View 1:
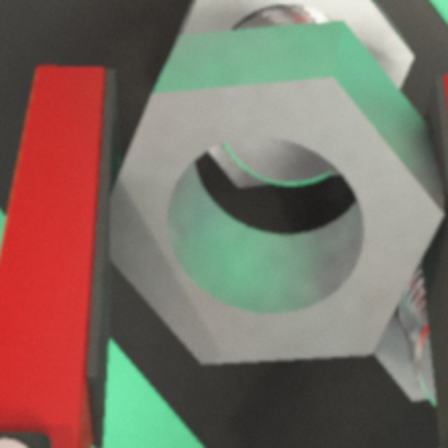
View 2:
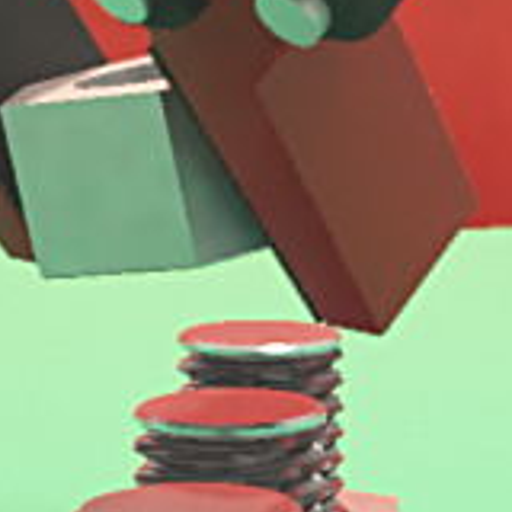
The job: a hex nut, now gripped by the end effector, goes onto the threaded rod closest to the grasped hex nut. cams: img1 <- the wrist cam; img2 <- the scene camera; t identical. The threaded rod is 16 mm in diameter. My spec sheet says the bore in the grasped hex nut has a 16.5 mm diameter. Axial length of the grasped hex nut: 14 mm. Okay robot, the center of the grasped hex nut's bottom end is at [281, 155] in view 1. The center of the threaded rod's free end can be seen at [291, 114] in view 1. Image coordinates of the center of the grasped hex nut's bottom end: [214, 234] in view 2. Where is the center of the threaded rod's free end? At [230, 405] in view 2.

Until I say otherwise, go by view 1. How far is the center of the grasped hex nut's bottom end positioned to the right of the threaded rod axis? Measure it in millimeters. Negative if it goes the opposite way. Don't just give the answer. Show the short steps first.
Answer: Leading end at [281, 155], threaded rod at [291, 114]
Gap along the axis ≈ 13.8 mm
Pushed straight on, it lands at [278, 115]
Its miss has a component of 13.4 px to the left
Scale that way ≈ 9.75 px/mm
Offset = 13.4 / 9.75 = 1.4 mm
Answer: -1.4

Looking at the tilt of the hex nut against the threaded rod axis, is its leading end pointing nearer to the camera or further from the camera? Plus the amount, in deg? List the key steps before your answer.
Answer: Leading end at [281, 155]
10 mm back along its center line: [269, 206]
If it were straight, that would be at [284, 190]
The difference has a component of 15.4 px further from the camera
At about 11.19 px/mm, that's 15.4 / 11.19 = 1.4 mm
Its back end leans asin(1.4 / 10) = 8° that way, so its leading end points nearer to the camera
Answer: Nearer, 8°

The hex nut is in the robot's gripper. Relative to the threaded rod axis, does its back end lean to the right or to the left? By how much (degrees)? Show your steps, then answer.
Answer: Leading end at [281, 155]
10 mm back along its center line: [269, 206]
If it were straight, that would be at [284, 190]
The difference has a component of 16.5 px to the left
At about 11.72 px/mm, that's 16.5 / 11.72 = 1.4 mm
Its back end leans asin(1.4 / 10) = 8° that way, so its leading end points to the right
Answer: Left, 8°
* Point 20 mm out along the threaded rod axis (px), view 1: [298, 175]
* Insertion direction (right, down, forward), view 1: [-0.01, -0.19, 0.98]
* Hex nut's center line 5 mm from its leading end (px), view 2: [201, 173]
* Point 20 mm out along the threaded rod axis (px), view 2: [227, 158]
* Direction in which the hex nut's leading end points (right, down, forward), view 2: [0.16, 0.95, 0.27]
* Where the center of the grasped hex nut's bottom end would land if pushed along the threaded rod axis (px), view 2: [216, 403]

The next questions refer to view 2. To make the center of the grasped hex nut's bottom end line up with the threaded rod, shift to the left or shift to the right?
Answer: Right

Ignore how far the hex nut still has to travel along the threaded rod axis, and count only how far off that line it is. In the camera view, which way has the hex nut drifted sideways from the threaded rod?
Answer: To the left
